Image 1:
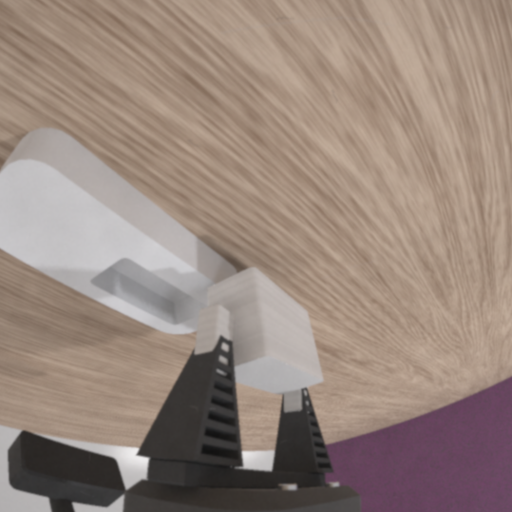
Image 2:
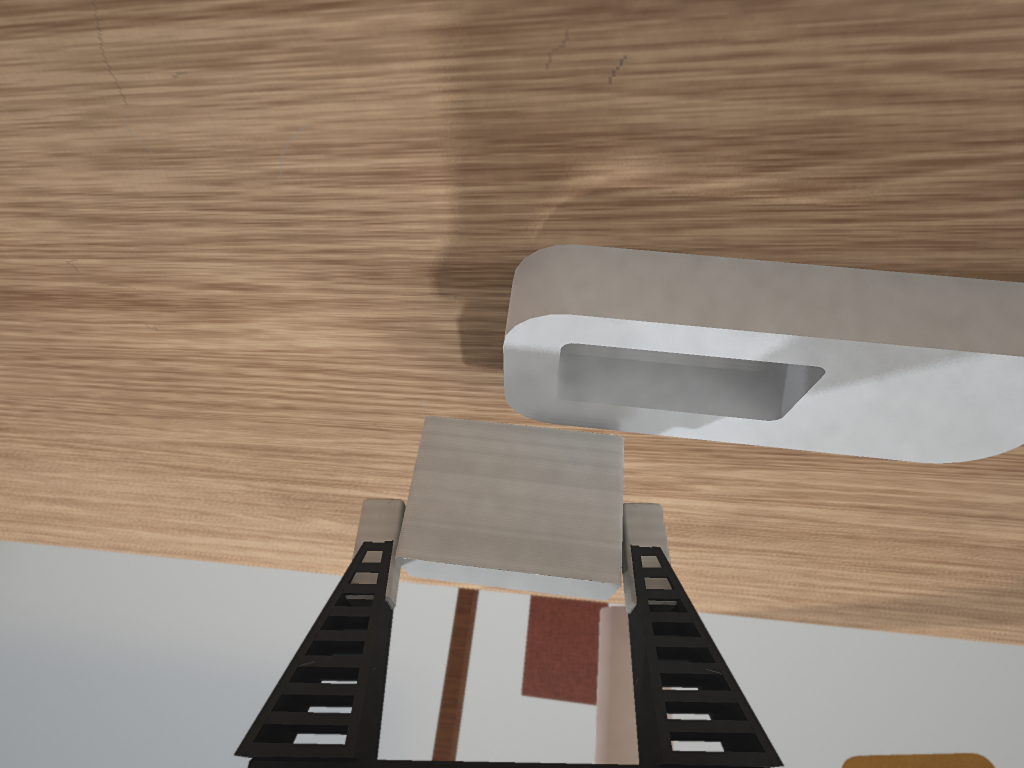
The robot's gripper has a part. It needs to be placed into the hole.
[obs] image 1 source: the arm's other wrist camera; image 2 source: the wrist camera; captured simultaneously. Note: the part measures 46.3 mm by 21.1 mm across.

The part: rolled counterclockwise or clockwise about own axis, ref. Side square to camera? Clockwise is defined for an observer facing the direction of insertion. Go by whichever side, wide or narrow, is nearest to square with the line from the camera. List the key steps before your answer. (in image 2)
Across its leading end, its midline runs from (429, 433) to (618, 453)
Square to the camera, that would run from (429, 432) to (617, 454)
So it's rolled about 2° counterclockwise
Answer: counterclockwise

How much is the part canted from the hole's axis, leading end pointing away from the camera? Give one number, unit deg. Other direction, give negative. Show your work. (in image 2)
Leading end at (523, 443)
30 mm back along its center line: (508, 569)
If it were straight, that would be at (508, 569)
The difference has a component of 0.0 px away from the camera
At about 1.08 px/mm, that's 0.0 / 1.08 = 0.0 mm
Its back end leans asin(0.0 / 30) = 0° that way
Answer: 0

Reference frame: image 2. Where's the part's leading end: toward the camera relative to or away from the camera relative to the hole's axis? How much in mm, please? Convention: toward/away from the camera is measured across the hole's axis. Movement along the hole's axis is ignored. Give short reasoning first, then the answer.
Image 2: leading end at (523, 443), hole at (678, 385)
Image 1: leading end at (262, 302), hole at (153, 296)
Let g be the gap along the axis, d the offset away from image 2's camera, and s the offset to the right in image 2
s ≈ -32.6 mm
In image 2 it looks 13.2 mm out along the axis: 0.87 g + 0.49 d + 0.08 s = 13.2
In image 1 it looks 0.6 mm out along the axis: 0.85 g - 0.42 d - 0.31 s = 0.6
Solving: g = 2.5 mm, d = 27.8 mm
Answer: 27.8 mm away

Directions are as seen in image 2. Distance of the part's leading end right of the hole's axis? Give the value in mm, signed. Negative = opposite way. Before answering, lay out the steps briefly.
Leading end at (523, 443), hole at (678, 385)
Gap along the axis ≈ 2.5 mm
Pushed straight in, it lands at (524, 434)
Its miss has a component of 149.4 px left
Scale that way ≈ 4.57 px/mm
Offset = 149.4 / 4.57 = 32.7 mm
Answer: -32.7

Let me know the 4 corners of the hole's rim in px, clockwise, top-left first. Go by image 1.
(87, 281), (125, 255), (213, 309), (174, 325)

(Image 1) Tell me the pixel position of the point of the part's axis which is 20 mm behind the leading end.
(269, 348)

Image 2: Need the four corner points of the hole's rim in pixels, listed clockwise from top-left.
(561, 341), (830, 367), (778, 421), (553, 399)

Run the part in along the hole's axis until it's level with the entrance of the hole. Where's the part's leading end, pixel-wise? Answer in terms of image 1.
(261, 296)
